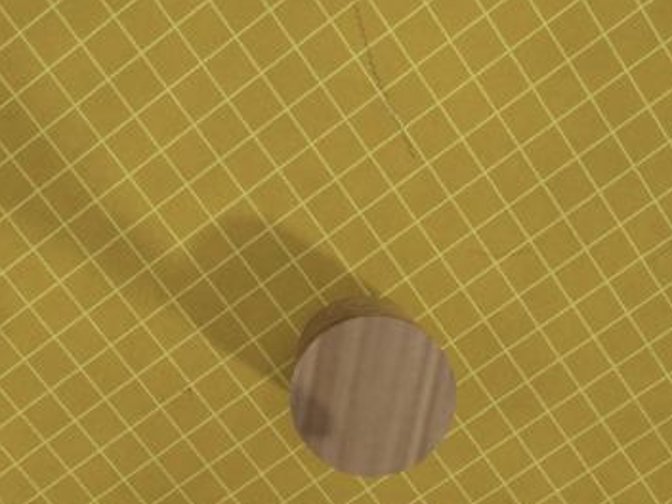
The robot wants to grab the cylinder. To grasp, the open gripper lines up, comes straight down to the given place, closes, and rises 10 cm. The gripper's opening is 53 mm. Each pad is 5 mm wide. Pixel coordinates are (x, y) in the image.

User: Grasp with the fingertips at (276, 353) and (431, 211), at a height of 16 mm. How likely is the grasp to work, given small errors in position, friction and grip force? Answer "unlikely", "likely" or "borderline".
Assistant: unlikely
